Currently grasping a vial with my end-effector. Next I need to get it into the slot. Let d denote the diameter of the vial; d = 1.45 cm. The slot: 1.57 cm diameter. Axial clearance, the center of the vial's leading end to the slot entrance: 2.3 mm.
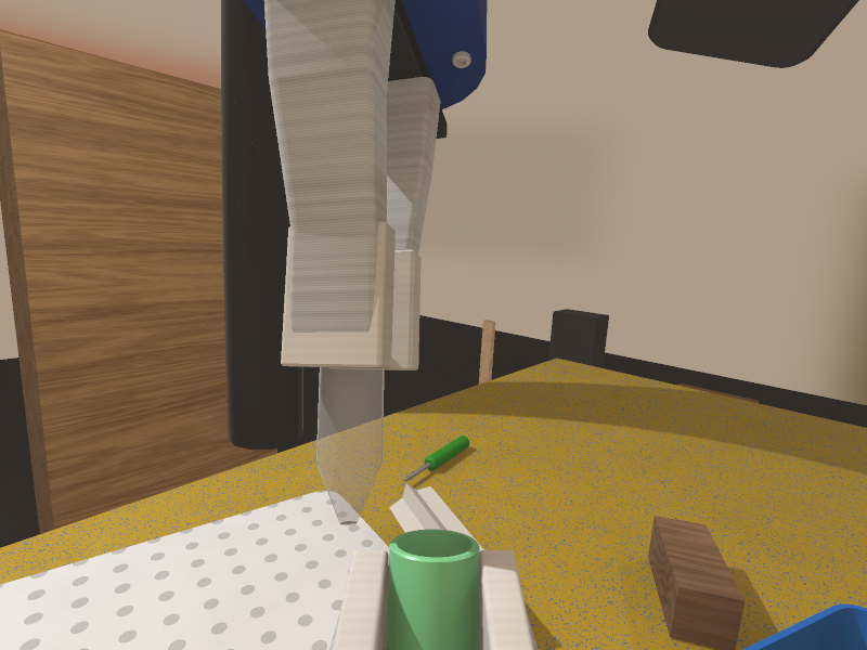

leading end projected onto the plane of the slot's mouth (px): (347, 534)
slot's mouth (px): (434, 542)
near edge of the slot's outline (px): (438, 557)
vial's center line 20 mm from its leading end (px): (350, 429)
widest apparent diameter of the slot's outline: 76 px
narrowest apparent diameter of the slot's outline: 27 px
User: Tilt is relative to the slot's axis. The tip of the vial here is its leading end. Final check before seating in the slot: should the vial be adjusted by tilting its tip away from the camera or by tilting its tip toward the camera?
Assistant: It should be adjusted by tilting its tip 2° away from the camera.
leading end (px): (348, 523)
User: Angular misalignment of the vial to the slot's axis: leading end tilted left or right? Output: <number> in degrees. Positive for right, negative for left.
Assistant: +1
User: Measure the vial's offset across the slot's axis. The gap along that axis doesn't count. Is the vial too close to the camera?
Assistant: No.
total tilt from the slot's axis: 2°
